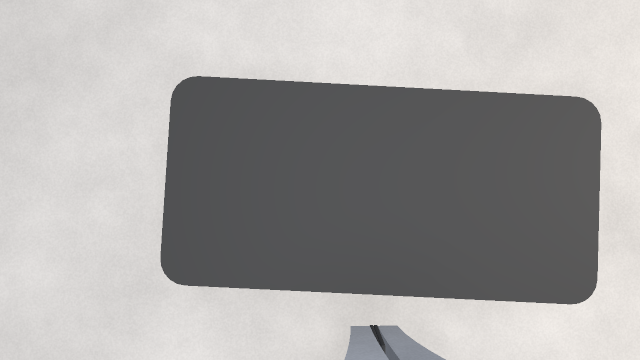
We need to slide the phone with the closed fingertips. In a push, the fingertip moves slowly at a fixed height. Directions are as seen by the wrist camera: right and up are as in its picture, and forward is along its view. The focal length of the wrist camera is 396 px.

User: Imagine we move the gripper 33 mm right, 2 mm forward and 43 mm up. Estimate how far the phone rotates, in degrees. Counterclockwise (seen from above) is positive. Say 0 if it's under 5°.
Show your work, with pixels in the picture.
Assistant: The push goes from (373, 349) to (463, 227).
In the picture, it goes mostly up.
The center of mass is at (381, 189).
The push's line passes right of the center of mass.
Pushing up, right of the center of mass, turns it counterclockwise.
Answer: 23

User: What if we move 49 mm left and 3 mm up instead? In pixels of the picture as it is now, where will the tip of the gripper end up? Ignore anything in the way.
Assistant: (235, 341)
